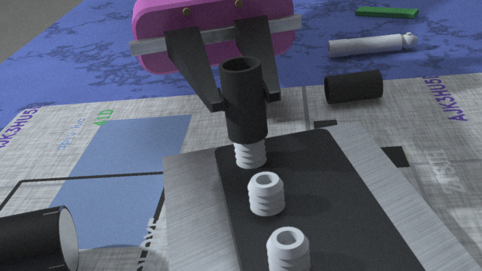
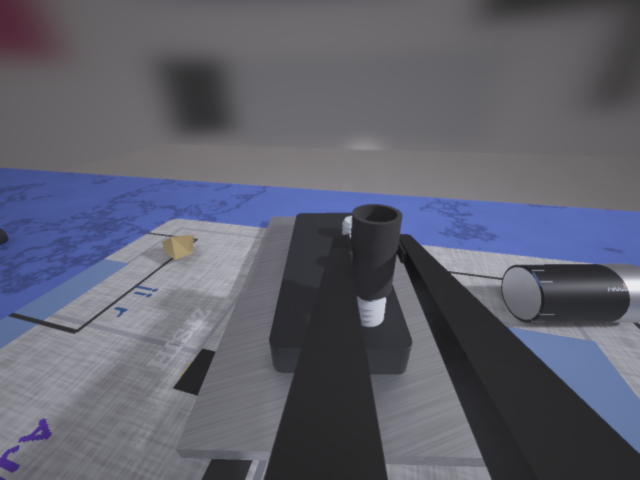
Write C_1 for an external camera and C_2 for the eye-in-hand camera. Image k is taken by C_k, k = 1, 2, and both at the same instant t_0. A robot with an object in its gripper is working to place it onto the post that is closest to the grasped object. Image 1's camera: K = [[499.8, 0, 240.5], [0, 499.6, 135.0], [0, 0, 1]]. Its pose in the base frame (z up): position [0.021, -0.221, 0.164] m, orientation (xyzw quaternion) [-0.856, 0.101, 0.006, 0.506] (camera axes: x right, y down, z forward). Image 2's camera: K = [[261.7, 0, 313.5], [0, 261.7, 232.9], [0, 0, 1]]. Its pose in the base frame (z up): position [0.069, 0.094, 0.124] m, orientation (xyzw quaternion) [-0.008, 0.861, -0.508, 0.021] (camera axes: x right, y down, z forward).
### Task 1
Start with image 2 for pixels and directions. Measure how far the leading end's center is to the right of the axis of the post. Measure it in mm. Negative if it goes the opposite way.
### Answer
-0.2
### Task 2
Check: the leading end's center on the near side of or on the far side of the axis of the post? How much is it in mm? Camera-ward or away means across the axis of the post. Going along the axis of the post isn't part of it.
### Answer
far side, 2.0 mm
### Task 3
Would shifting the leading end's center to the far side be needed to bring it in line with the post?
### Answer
no
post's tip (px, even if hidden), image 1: (248, 137)
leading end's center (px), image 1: (248, 134)
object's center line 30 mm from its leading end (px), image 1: (241, 79)
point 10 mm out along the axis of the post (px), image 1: (246, 119)
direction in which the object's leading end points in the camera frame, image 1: [0.11, 0.87, 0.49]
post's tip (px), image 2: (369, 292)
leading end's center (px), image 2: (369, 285)
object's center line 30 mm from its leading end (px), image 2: (375, 230)
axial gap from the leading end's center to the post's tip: 2.7 mm
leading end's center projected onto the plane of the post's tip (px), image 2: (369, 289)
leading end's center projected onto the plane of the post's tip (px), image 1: (248, 139)
